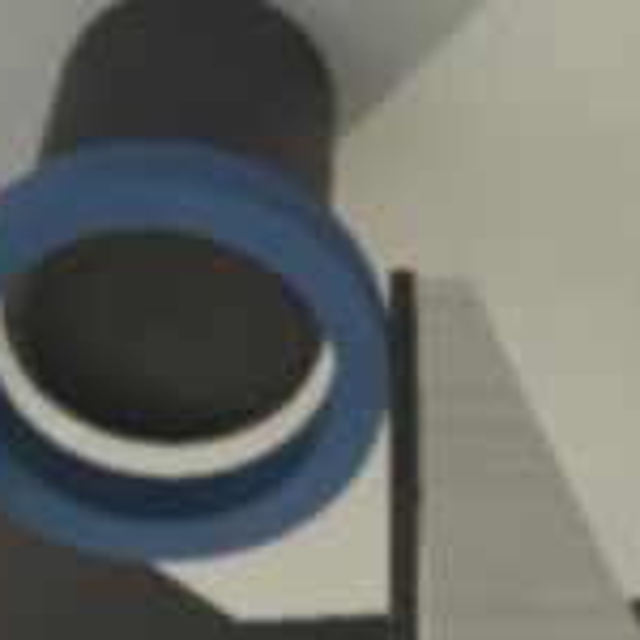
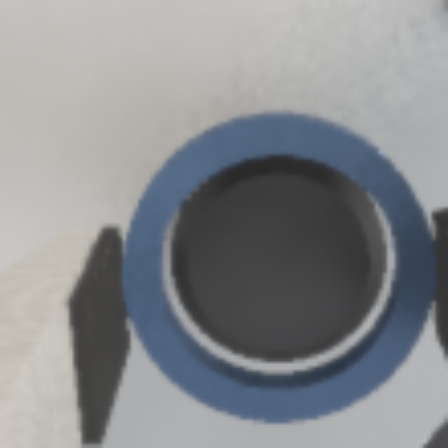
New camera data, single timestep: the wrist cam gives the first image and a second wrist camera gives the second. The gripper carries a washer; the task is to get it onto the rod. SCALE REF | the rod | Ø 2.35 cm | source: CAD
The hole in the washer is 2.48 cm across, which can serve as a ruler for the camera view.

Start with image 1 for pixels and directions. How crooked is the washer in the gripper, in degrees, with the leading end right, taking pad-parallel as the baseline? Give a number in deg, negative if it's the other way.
0
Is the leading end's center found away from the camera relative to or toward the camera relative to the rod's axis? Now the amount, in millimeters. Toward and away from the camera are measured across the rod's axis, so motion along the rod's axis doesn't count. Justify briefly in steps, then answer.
Image 1: leading end at (162, 336), rod at (162, 331)
Image 2: leading end at (278, 262), rod at (278, 263)
Let g be the gap along the axis, d the offset away from image 1's camera, and s the offset to the right in image 1
s ≈ 0.1 mm
In image 1 it looks 0.3 mm out along the axis: 0.57 g + 0.82 d = 0.3
In image 2 it looks -0.2 mm out along the axis: 0.24 g - 0.95 d - 0.17 s = -0.2
Solving: g = 0.2 mm, d = 0.2 mm
So: away, 0.2 mm
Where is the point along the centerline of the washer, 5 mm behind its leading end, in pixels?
(156, 377)
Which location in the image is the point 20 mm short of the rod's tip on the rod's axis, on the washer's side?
(133, 511)
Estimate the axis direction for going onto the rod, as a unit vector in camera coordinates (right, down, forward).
[0.00, -0.50, 0.87]
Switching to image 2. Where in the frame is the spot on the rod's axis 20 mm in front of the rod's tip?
(281, 317)
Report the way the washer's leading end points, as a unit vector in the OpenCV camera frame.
[0.01, -0.23, 0.97]
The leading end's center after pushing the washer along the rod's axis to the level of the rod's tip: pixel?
(278, 261)
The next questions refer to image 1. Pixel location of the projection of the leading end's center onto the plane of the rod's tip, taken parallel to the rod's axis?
(162, 334)
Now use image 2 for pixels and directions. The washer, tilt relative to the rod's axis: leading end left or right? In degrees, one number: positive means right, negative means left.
0
